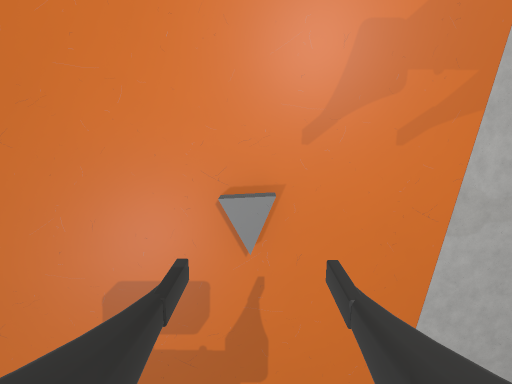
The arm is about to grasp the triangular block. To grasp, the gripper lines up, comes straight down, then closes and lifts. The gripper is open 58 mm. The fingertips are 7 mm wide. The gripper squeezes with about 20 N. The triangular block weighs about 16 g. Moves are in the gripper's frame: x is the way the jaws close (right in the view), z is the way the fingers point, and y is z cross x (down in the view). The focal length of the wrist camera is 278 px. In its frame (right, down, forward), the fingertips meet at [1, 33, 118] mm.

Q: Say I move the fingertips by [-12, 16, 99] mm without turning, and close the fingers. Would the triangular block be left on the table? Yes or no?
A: Yes

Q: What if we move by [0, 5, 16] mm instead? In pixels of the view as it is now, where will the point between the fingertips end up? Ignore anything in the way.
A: [257, 265]

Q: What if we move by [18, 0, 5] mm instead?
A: [299, 265]

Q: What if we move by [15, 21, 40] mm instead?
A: [283, 272]

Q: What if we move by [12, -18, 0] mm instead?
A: [285, 228]

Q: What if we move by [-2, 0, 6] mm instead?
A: [253, 263]

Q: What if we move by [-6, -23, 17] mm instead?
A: [245, 208]

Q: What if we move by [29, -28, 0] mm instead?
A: [328, 205]

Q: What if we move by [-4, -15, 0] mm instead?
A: [247, 236]
